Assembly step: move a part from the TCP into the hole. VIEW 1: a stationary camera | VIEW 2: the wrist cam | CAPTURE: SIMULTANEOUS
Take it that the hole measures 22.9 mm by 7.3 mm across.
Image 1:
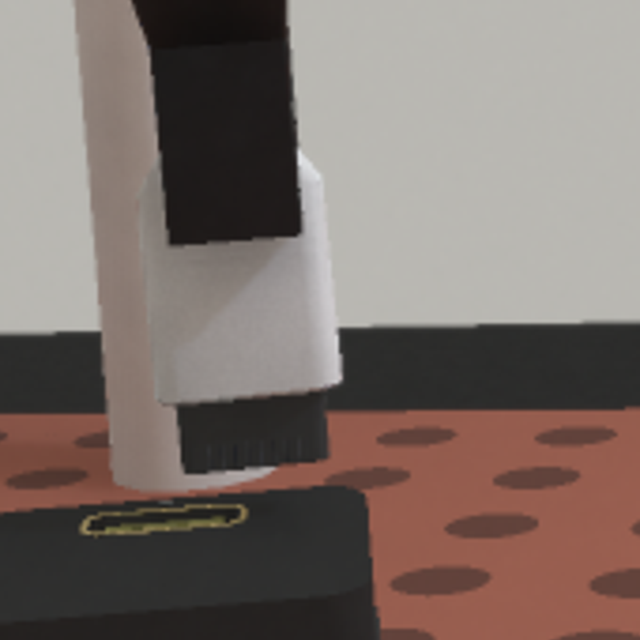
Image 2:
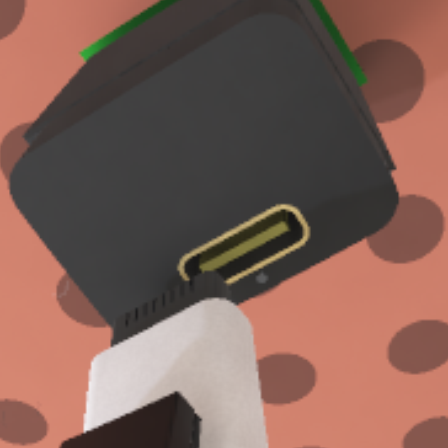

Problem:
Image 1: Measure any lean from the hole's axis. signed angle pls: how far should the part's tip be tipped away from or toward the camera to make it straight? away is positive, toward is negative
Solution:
+8°
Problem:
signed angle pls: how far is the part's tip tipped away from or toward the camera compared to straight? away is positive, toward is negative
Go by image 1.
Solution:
-8°
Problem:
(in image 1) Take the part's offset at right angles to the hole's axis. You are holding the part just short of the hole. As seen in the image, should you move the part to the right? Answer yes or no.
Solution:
No
